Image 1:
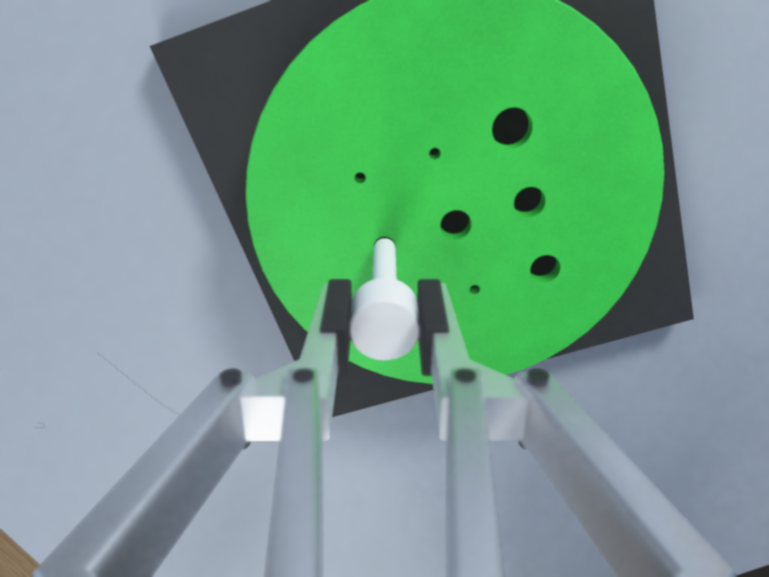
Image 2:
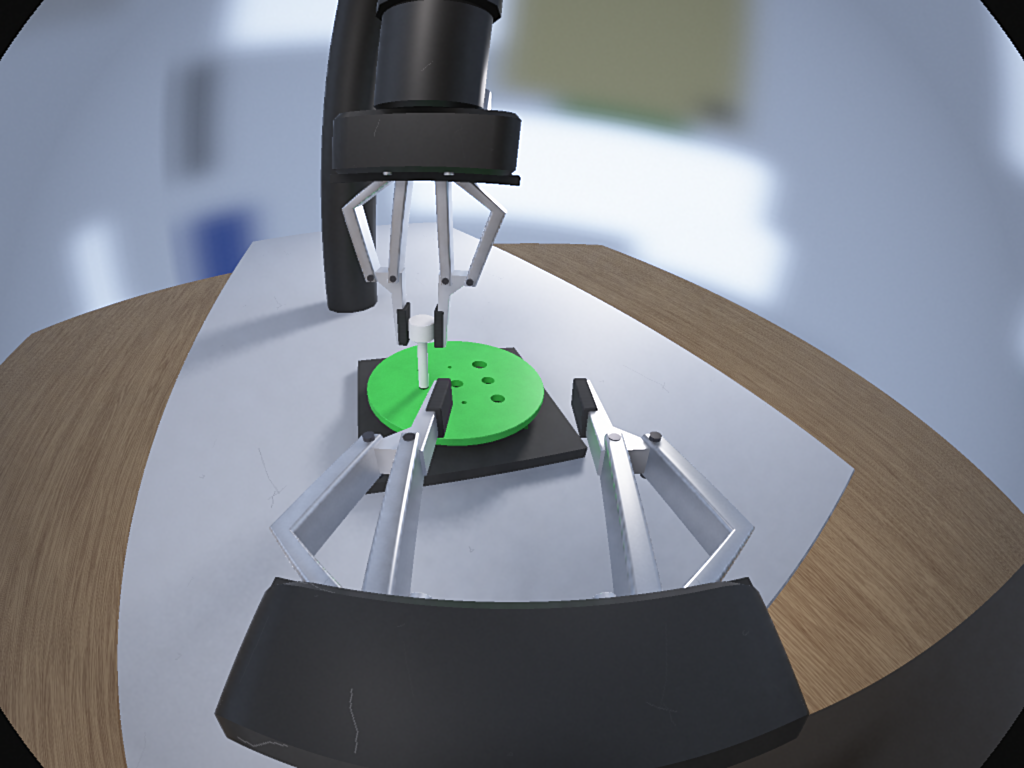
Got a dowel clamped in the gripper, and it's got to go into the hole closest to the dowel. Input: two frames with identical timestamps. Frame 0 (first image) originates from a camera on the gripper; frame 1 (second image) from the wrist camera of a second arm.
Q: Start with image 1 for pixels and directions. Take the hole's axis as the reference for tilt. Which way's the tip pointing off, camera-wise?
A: Toward the camera.
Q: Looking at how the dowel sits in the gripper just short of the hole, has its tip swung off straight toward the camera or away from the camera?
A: Its tip has swung 2° toward the camera.
